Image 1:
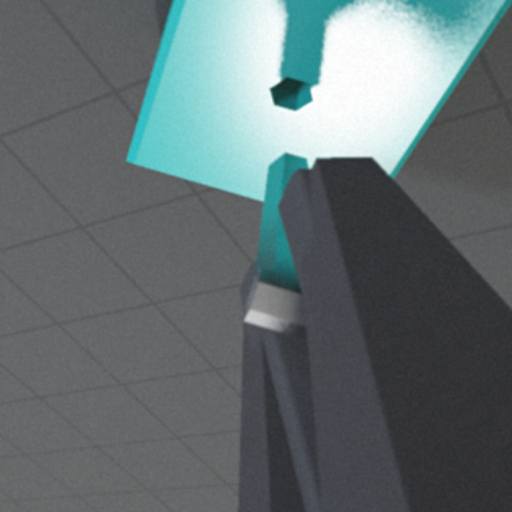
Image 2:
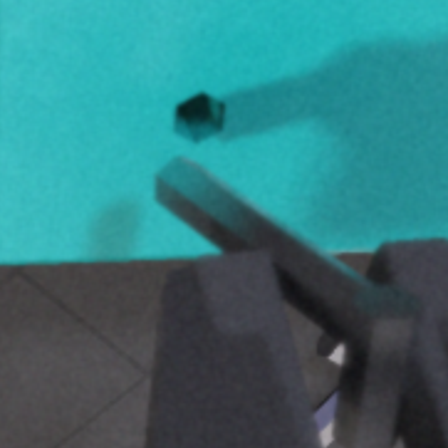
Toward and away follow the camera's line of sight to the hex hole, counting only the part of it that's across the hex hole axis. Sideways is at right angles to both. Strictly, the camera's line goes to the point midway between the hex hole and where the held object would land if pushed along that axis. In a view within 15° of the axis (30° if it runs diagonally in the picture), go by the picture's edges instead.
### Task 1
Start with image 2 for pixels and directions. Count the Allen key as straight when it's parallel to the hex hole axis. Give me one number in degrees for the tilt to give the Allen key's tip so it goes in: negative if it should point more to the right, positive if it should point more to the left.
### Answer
-20°
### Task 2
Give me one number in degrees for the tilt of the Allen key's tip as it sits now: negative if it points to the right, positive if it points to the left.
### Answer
+20°
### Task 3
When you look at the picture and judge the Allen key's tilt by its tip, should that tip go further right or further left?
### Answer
The tip should go further right.
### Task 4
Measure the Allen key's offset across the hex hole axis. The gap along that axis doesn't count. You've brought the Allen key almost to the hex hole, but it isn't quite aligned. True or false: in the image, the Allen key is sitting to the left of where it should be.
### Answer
True
